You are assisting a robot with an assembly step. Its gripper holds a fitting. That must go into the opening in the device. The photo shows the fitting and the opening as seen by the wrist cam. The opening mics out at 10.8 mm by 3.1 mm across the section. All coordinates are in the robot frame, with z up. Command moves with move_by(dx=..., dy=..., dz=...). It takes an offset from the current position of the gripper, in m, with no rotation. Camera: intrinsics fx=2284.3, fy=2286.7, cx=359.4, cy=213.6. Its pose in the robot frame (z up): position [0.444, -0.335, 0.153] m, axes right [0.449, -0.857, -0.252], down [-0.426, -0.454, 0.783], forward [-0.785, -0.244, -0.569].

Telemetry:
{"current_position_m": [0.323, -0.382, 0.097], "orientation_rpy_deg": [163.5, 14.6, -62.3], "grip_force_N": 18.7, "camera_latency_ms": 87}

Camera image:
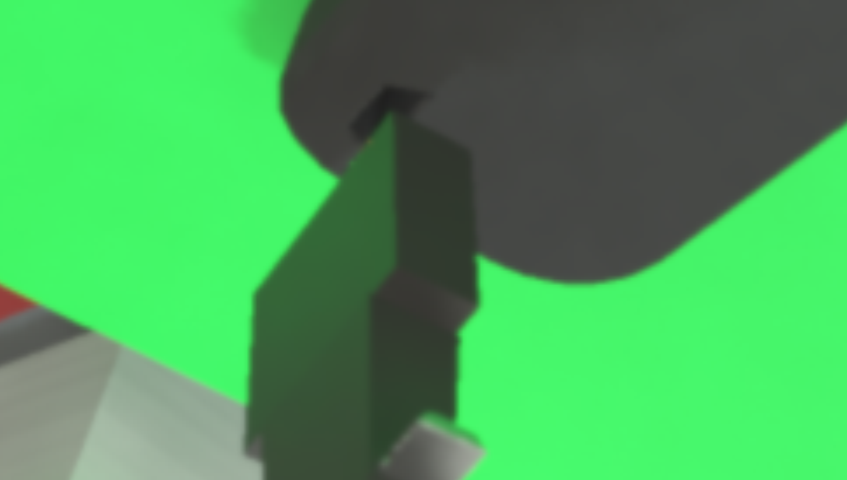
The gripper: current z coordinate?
0.097 m

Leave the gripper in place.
move_by(dx=0.000, dy=0.000, dz=0.000)

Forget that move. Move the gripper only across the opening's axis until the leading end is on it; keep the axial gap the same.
move_by(dx=0.000, dy=0.000, dz=0.000)
